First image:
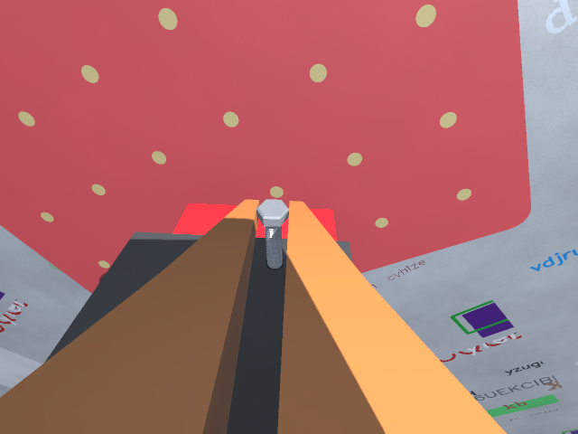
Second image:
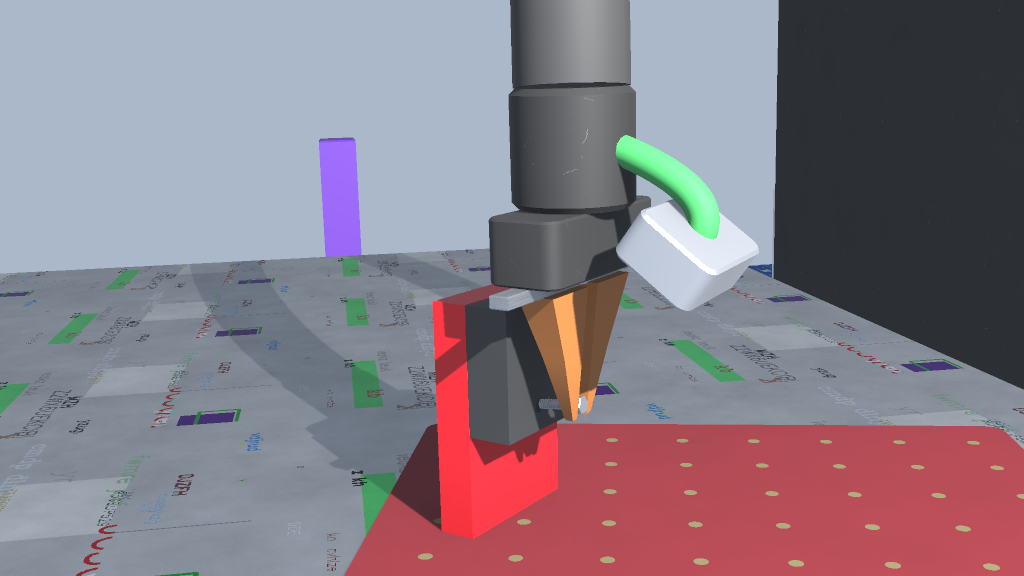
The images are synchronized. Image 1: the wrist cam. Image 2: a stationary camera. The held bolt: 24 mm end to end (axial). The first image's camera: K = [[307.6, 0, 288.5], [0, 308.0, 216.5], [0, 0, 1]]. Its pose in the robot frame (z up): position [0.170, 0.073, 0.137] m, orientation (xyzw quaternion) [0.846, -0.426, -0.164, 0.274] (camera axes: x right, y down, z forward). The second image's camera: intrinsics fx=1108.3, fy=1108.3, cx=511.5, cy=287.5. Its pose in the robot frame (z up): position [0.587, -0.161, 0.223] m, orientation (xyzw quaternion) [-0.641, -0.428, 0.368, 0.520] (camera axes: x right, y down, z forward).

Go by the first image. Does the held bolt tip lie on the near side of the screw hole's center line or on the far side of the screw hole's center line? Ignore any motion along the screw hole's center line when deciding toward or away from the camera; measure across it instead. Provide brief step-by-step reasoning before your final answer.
The first image: leading end at (274,262), screw hole at (274,262)
The second image: leading end at (541,403), screw hole at (539,406)
Let g be the gap along the axis, d the offset away from the first image's camera, and s the offset to the right in the first image
s ≈ 0.1 mm
In the first image it looks -0.1 mm out along the axis: 0.7 g + 0.72 d = -0.1
In the second image it looks -1.4 mm across the axis (down is positive): 0.91 d + 0.43 s = -1.4
Solving: g = 1.5 mm, d = -1.6 mm
=> near side

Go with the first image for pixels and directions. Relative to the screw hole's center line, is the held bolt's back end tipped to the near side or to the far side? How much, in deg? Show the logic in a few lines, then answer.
Leading end at (274,262)
20 mm back along its center line: (273,219)
If it were straight, that would be at (274,213)
The difference has a component of 5.0 px to the near side
At about 2.13 px/mm, that's 5.0 / 2.13 = 2.3 mm
Its back end leans asin(2.3 / 20) = 7° that way, so its leading end points to the far side
=> near side, 7 degrees
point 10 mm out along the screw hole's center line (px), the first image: (274,240)
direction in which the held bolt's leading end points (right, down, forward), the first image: [-0.01, 0.72, 0.70]
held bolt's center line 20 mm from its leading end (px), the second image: (576,404)
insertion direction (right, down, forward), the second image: [-0.83, -0.09, 0.56]
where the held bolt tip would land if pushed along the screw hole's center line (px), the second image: (538,403)
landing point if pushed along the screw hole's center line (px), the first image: (274,266)

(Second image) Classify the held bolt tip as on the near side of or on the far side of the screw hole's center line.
near side

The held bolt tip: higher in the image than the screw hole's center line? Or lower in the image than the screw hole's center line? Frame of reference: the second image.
higher
